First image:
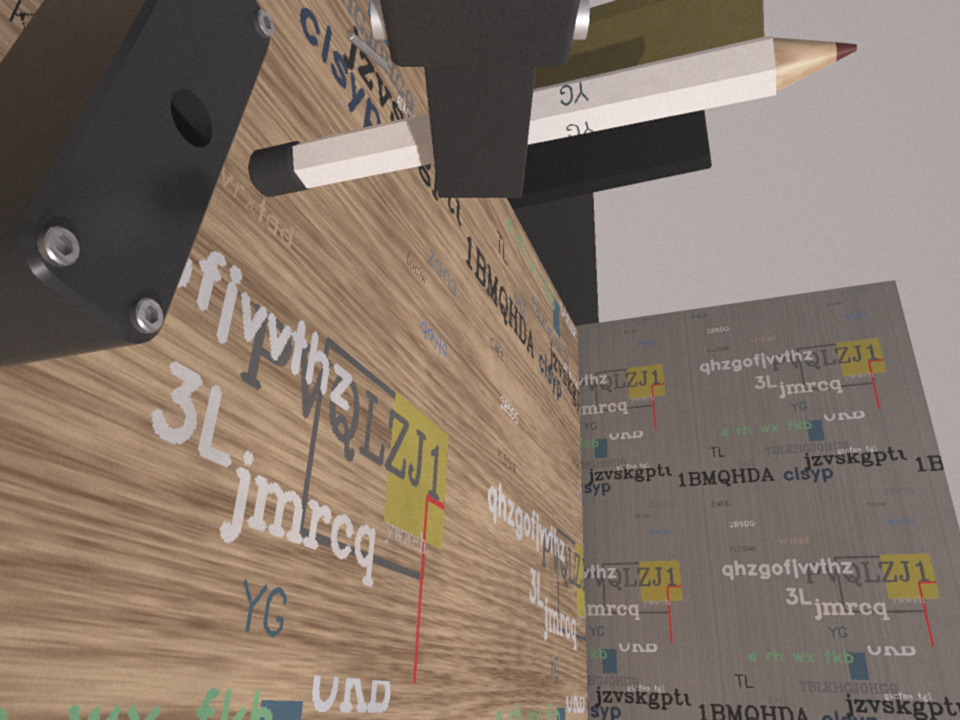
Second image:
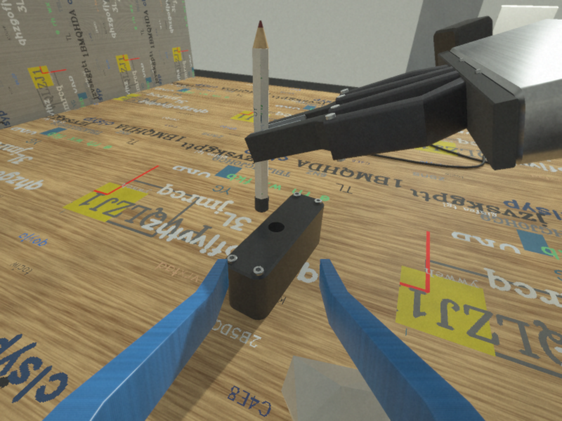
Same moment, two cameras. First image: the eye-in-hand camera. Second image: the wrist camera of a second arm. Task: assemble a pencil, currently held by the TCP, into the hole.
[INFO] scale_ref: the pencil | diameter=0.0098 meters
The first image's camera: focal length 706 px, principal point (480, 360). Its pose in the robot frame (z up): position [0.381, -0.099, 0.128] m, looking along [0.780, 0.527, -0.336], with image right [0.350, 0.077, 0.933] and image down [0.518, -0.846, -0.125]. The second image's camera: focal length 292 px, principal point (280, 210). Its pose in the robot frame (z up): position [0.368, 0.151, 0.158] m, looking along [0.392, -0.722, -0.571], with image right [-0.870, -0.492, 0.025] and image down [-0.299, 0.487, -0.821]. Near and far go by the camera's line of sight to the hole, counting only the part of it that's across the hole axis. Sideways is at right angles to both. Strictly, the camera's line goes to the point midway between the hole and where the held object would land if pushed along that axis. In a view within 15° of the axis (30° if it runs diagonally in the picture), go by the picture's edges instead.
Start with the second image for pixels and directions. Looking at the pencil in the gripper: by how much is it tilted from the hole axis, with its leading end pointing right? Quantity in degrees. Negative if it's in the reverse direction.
0
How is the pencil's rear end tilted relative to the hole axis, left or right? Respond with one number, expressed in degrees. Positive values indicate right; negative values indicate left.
0
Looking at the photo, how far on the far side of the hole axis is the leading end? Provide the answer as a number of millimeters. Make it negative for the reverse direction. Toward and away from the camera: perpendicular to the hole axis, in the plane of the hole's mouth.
+10.5
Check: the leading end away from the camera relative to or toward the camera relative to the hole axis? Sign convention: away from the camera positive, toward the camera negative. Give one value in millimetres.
+10.5
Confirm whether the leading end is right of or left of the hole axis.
left
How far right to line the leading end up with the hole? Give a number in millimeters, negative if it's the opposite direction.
+10.1
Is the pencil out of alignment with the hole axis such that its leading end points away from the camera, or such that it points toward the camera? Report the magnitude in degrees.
toward, 2°
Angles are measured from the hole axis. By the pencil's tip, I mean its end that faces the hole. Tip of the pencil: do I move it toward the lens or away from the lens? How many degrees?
Away from the lens, 2°
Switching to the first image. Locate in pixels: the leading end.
(260, 174)
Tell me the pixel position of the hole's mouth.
(192, 118)
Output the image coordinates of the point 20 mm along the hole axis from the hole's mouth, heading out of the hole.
(275, 93)
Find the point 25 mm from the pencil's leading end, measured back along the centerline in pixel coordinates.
(365, 152)
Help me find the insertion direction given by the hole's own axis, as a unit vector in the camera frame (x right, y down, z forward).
[-0.93, 0.12, 0.34]
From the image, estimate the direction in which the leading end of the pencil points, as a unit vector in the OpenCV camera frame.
[-0.94, 0.09, 0.34]
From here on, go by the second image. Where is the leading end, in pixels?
(261, 209)
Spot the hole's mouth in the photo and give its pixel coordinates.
(276, 227)
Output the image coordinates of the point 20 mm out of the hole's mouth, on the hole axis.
(276, 202)
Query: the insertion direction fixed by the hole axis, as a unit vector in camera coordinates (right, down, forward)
[-0.02, 0.82, 0.57]
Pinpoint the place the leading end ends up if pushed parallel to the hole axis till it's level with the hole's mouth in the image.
(261, 218)
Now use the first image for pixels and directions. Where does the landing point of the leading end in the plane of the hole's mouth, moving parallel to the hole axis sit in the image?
(231, 181)
